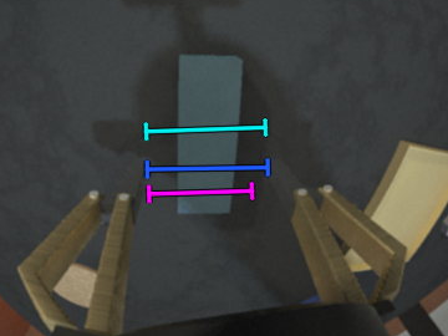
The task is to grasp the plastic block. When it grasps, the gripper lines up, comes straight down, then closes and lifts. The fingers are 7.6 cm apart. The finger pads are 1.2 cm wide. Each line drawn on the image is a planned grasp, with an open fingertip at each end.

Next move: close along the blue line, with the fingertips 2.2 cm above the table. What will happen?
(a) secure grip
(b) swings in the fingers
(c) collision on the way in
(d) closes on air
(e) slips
d
